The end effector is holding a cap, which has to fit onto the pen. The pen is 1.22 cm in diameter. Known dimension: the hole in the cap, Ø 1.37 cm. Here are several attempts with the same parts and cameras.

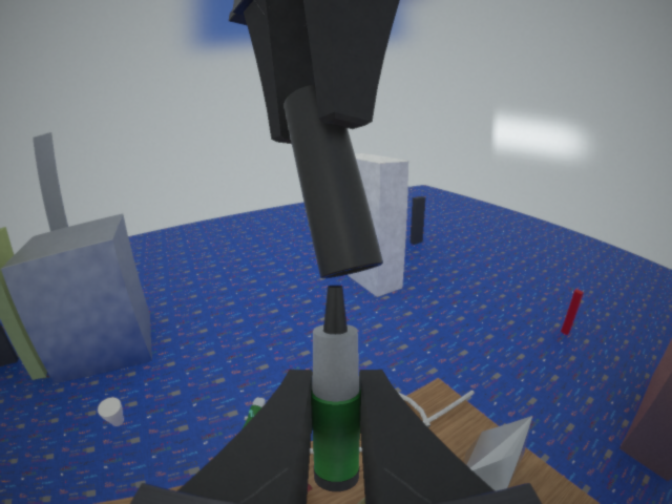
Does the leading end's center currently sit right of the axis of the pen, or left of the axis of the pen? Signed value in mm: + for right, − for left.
4.2

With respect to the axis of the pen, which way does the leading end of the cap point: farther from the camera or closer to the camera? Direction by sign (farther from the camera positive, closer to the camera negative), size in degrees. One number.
-13.8

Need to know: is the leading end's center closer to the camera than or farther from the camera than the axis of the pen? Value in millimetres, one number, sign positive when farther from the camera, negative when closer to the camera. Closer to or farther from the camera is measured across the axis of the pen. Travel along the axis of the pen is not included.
5.4

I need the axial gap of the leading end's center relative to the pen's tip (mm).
2.7

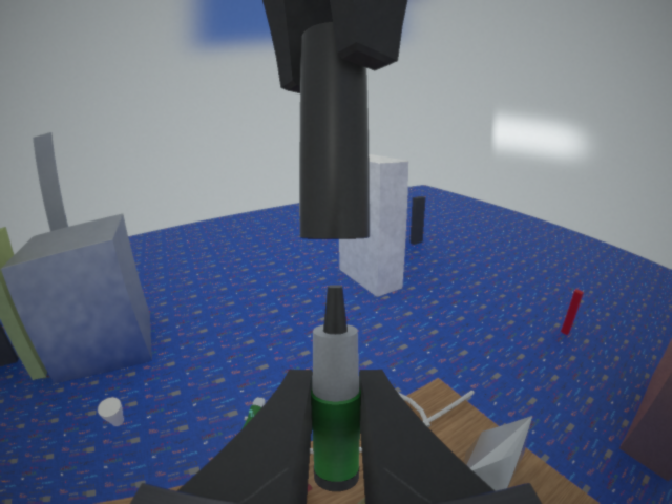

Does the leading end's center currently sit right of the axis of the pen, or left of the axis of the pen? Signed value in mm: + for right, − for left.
0.0

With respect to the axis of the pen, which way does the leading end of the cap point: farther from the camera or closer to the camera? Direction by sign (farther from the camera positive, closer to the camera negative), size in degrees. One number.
0.0

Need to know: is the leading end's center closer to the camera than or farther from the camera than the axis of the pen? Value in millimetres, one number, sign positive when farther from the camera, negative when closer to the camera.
0.0

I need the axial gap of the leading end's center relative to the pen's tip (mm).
11.6

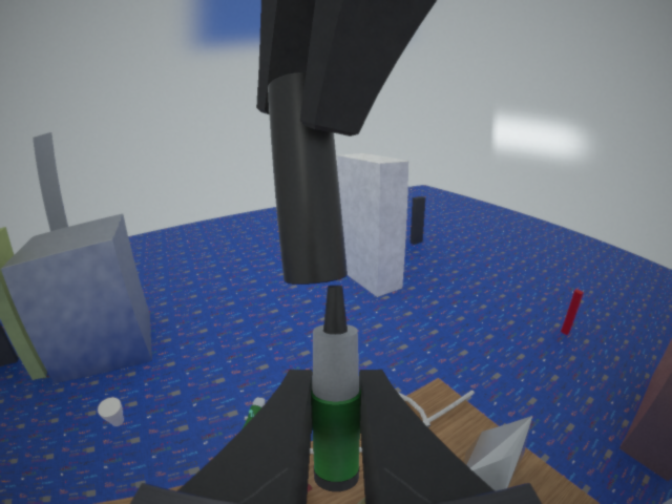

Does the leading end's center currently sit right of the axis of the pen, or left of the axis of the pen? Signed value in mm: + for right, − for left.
-4.7

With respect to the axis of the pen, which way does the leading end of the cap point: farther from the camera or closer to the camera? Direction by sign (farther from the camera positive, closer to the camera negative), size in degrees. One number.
-1.0

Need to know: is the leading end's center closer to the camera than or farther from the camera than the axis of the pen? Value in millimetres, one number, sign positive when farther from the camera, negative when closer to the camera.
6.1

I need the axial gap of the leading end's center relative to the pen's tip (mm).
0.9

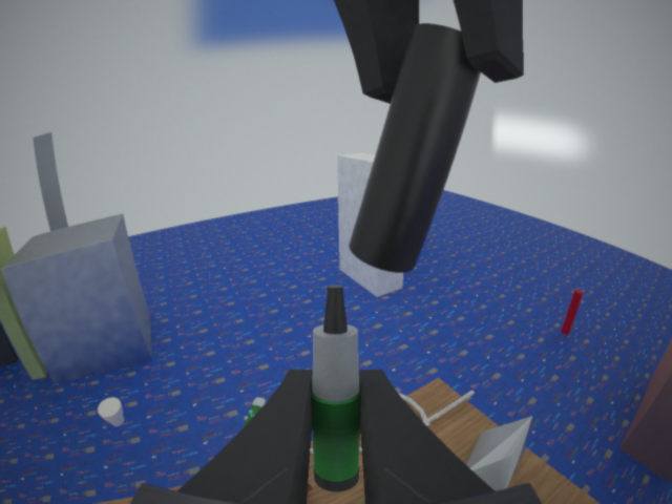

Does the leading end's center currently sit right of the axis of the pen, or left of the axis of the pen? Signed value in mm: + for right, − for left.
11.0

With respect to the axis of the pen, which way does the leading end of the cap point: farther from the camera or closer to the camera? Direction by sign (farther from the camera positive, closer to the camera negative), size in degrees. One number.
18.3

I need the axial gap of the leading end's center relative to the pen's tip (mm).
7.4

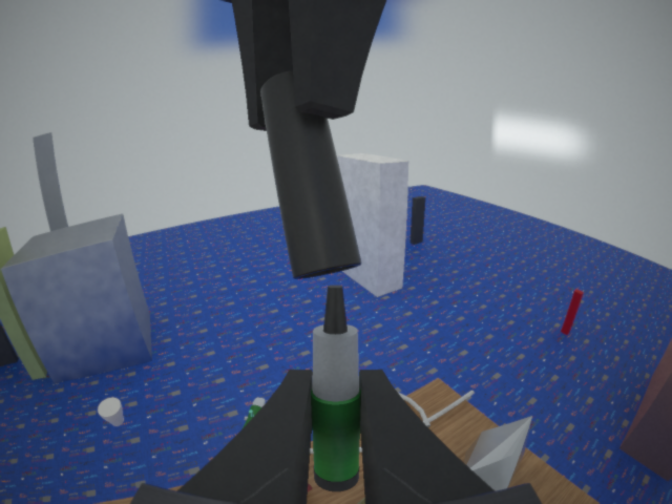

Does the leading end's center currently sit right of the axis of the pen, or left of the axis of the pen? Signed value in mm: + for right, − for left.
-1.7

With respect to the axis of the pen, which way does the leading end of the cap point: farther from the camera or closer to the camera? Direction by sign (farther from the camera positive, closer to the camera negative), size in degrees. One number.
-13.2

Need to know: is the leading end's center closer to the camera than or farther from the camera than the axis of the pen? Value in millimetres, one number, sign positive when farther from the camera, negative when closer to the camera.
-1.3

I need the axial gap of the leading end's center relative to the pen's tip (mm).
3.6

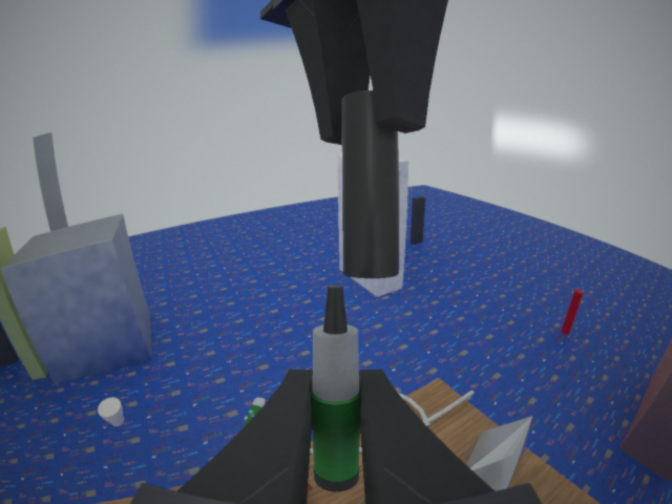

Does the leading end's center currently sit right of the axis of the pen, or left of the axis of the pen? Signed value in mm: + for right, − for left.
9.4

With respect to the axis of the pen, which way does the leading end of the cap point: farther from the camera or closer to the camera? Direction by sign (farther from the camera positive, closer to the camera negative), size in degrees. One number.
0.0

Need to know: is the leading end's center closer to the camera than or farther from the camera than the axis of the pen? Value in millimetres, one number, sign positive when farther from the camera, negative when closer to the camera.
17.5

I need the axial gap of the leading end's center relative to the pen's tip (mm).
0.2

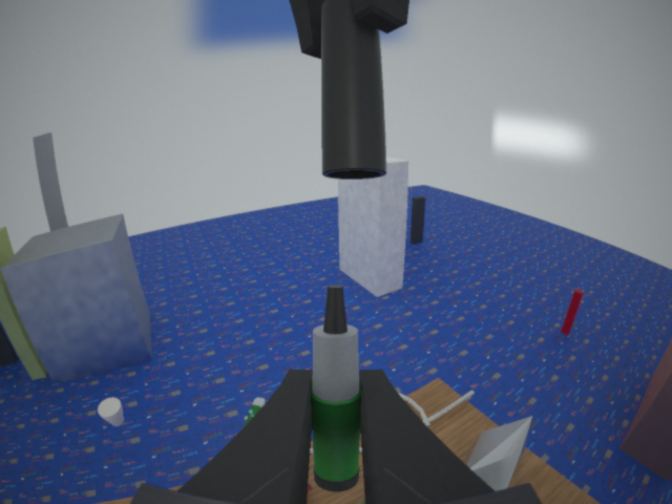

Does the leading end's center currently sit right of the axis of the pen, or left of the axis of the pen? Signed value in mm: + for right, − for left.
4.8

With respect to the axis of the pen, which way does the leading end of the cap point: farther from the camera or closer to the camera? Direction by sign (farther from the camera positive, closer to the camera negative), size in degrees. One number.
-1.4

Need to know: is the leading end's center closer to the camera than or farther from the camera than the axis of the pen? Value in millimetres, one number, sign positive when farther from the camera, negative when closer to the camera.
5.9

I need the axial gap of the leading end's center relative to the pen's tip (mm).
27.1

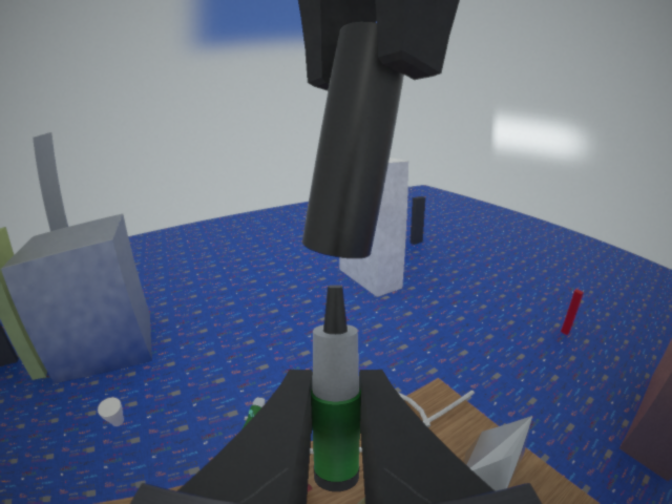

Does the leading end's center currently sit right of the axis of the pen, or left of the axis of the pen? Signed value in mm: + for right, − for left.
0.3

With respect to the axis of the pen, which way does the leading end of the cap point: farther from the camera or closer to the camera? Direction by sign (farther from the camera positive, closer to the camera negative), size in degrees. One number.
8.5

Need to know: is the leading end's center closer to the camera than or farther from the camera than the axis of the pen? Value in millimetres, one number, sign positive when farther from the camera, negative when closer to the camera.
0.0

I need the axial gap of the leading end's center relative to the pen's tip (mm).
9.0
